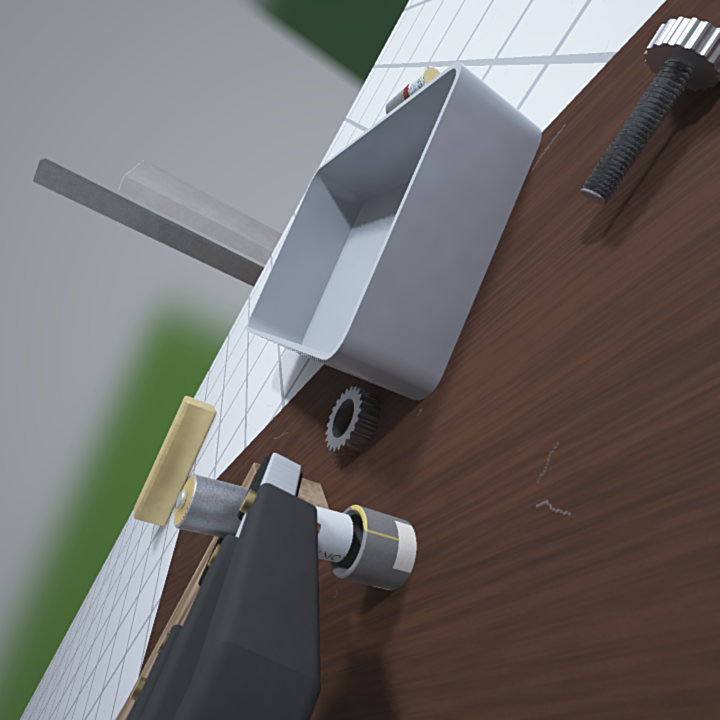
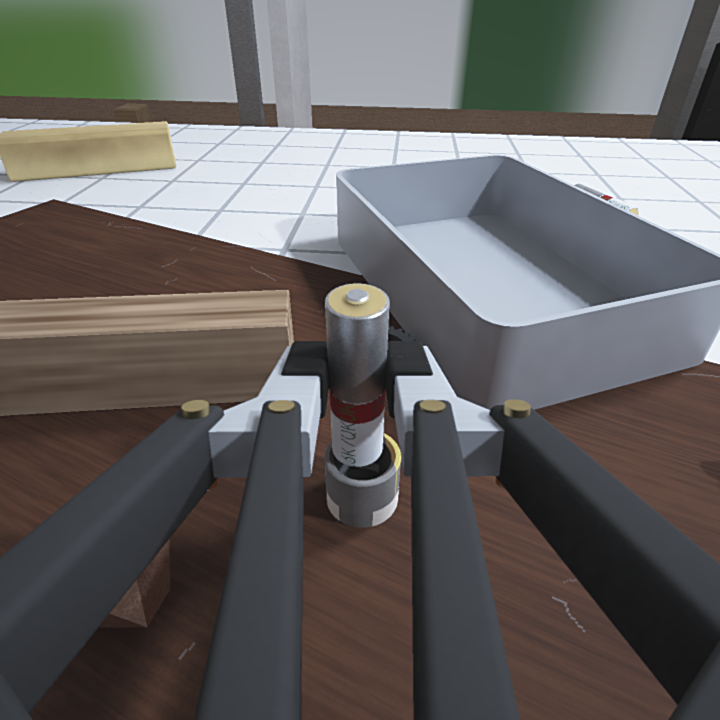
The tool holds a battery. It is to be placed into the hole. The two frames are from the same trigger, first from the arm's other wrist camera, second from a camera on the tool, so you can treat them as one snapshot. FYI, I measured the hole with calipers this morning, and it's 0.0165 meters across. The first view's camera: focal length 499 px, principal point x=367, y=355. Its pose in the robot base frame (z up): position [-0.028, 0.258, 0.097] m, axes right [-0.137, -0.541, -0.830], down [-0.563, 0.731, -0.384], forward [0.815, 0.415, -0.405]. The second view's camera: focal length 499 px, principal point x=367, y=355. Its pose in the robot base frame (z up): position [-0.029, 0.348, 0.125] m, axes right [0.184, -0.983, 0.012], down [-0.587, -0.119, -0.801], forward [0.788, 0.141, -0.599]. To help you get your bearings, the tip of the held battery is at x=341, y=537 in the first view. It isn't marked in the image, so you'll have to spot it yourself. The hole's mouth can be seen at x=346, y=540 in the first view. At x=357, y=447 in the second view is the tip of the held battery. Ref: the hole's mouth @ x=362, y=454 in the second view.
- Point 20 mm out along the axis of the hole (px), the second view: x=363, y=401
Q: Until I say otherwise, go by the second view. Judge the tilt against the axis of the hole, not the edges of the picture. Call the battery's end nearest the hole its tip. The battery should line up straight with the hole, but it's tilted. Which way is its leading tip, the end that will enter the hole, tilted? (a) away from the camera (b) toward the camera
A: a
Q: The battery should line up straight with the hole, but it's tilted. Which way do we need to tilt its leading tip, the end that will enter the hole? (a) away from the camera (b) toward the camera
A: b
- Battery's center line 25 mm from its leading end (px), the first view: x=268, y=520
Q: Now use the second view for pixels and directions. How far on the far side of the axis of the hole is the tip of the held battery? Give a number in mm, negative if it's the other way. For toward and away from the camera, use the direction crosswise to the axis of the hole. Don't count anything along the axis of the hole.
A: 2.4
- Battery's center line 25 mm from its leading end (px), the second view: x=357, y=382
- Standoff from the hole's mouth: 0.5 mm
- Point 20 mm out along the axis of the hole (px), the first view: x=288, y=524
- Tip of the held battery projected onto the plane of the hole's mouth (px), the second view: x=357, y=448
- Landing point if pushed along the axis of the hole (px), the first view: x=342, y=538
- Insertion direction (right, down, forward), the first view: [0.83, 0.38, 0.40]
